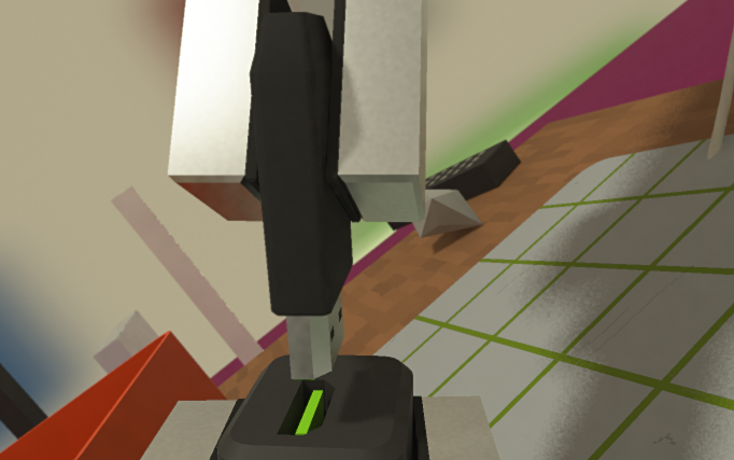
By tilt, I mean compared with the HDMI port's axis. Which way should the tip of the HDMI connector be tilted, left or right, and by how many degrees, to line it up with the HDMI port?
Left, 2 degrees
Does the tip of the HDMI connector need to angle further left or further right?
Further left
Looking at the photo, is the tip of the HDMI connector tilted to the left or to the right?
To the right.
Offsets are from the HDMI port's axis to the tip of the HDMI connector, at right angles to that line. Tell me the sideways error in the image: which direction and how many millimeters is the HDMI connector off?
Right, 2 mm
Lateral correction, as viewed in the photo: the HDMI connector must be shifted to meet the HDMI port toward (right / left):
Left
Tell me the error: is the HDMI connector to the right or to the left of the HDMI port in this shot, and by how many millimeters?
To the right, 2 millimeters
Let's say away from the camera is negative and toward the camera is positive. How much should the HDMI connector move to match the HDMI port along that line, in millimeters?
-1 mm
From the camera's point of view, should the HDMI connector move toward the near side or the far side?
Toward the far side.
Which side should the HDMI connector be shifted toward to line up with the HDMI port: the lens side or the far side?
the far side
